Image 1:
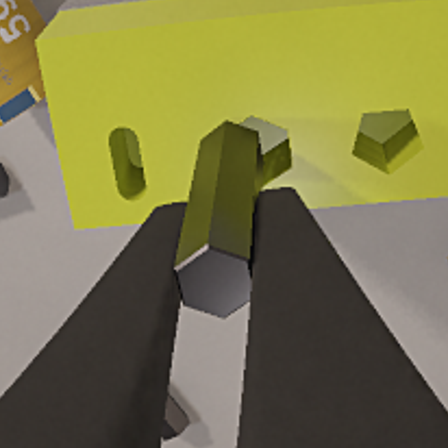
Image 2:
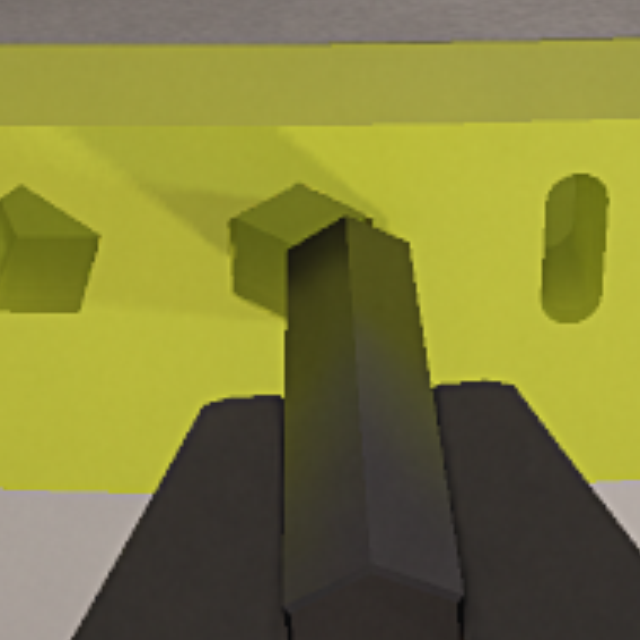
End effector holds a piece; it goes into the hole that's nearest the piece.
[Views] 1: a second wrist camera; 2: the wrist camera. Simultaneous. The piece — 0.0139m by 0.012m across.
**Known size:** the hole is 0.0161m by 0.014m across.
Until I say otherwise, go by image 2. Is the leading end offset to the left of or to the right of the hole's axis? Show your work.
Leading end at [349, 275], hole at [301, 257]
Gap along the axis ≈ 1.1 mm
Pushed straight in, it lands at [349, 269]
Its miss has a component of 47.8 px to the right
Scale that way ≈ 10.13 px/mm
Offset = 47.8 / 10.13 = 4.7 mm
=> Right
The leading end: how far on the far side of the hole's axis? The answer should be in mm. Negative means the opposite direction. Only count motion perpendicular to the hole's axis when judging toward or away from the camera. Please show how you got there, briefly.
Image 2: leading end at [349, 275], hole at [301, 257]
Image 1: leading end at [232, 150], hole at [256, 152]
Let g be the gap along the axis, d the offset away from image 2's camera, and s the offset to the right in image 2
s ≈ 4.7 mm
In image 2 it looks 1.7 mm out along the axis: 0.47 g + 0.88 d - 0.03 s = 1.7
In image 1 it looks -0.1 mm out along the axis: 0.4 g - 0.9 d + 0.19 s = -0.1
Solving: g = 1.0 mm, d = 1.6 mm
=> 1.6
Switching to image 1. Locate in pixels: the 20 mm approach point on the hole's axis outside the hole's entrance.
[253, 194]
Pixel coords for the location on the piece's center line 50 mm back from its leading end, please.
[216, 274]
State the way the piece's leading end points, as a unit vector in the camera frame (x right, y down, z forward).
[0.00, -0.44, 0.90]
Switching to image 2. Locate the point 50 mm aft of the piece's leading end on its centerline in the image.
[374, 614]
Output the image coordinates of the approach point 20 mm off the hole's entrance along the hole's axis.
[302, 365]
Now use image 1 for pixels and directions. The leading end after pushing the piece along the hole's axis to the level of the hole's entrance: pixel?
[232, 148]
